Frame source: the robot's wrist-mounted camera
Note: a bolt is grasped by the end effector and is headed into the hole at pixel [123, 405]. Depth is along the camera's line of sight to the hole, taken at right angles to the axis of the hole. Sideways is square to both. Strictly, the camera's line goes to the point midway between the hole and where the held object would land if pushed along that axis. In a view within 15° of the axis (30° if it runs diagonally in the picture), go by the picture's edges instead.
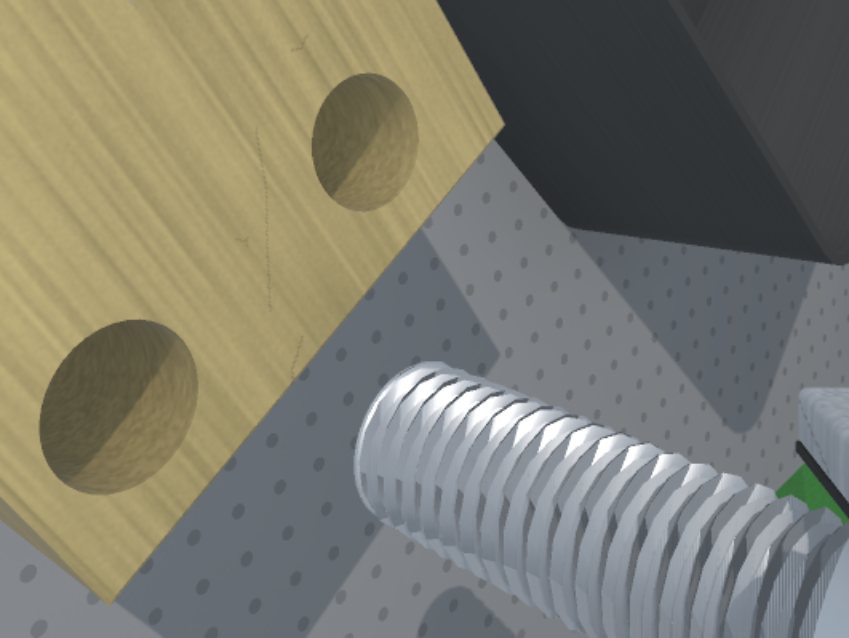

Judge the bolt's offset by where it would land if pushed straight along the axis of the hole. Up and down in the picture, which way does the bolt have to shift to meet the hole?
Down
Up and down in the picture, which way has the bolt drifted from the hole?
Up
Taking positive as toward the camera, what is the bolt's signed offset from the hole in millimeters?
-27.4 mm
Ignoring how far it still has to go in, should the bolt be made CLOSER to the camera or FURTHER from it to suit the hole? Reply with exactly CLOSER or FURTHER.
CLOSER
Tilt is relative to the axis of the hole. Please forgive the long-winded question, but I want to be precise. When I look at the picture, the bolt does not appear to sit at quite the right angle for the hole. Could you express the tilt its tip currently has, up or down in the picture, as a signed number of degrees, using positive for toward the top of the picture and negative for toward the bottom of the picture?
+3°
